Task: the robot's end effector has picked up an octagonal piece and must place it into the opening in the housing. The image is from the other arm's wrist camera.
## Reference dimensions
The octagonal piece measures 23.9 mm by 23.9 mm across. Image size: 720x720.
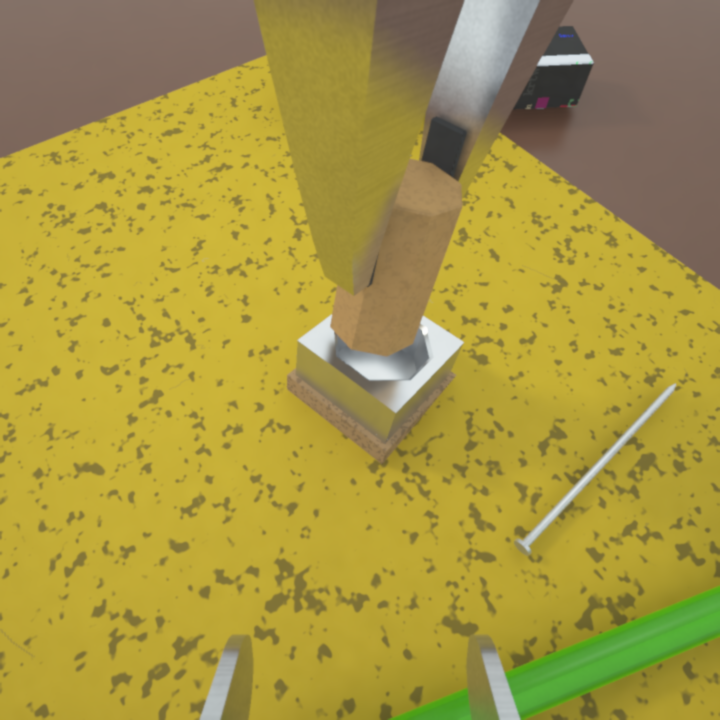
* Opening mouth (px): (383, 341)
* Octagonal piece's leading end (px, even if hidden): (372, 324)
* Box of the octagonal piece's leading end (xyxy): [332, 297, 412, 355]
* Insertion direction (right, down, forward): [-0.14, 0.63, 0.76]
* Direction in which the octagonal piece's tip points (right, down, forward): [-0.17, 0.66, 0.73]
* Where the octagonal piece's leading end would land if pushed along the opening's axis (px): (368, 343)
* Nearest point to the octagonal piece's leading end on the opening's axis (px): (388, 323)
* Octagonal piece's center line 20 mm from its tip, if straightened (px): (385, 271)

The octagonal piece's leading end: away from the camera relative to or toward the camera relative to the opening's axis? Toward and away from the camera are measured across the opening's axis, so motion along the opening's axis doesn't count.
Toward

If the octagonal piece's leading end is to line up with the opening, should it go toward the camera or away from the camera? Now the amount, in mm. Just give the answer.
2.1 mm away

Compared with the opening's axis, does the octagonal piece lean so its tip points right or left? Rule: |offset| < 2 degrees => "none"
none

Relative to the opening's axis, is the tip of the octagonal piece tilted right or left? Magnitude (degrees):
1 degree left

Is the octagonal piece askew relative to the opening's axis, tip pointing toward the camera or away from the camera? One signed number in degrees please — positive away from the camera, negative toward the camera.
-3

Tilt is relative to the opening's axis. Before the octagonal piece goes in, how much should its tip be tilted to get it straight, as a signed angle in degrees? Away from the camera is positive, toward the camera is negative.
+3°

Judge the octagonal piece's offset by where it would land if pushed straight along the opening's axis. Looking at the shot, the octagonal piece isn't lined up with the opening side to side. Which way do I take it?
Right

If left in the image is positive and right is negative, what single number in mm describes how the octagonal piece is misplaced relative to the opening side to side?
+4.2 mm
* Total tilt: 3 degrees
